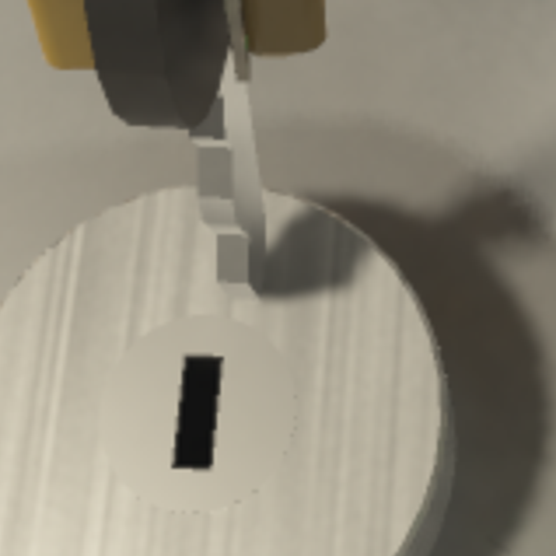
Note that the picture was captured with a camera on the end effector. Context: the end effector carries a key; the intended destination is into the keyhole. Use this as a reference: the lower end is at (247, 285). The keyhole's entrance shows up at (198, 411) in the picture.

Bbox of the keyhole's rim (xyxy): [171, 354, 223, 470]
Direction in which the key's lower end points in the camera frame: [0.03, 0.60, 0.80]
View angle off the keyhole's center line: 18°
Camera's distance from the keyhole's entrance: 10.3 cm
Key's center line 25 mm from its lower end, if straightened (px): (159, 134)
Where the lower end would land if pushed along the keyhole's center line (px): (251, 293)
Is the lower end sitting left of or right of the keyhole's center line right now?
Right
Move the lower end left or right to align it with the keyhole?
Left
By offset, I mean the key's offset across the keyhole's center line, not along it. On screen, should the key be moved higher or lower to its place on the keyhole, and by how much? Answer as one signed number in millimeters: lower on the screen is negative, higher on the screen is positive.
-7.7 mm
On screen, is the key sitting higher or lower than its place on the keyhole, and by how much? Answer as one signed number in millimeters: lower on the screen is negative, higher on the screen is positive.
+7.7 mm
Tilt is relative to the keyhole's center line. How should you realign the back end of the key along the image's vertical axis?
Tilt it down
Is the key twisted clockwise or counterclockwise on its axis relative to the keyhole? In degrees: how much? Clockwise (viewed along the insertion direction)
Clockwise, 1°
